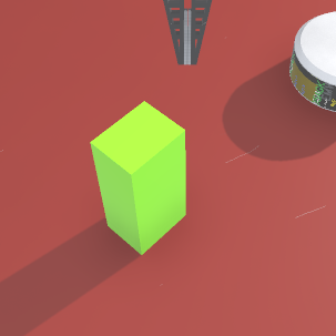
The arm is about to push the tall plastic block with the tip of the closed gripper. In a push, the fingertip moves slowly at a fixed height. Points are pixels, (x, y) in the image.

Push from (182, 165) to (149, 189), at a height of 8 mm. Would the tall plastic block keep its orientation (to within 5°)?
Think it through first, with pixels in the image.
In the image, it goes mostly left.
The center of mass is at (142, 182). Projected to the push's height, it's at (146, 214).
The push's line passes above the center of mass.
Pushing left, above the center of mass, turns it counterclockwise.
Answer: No.
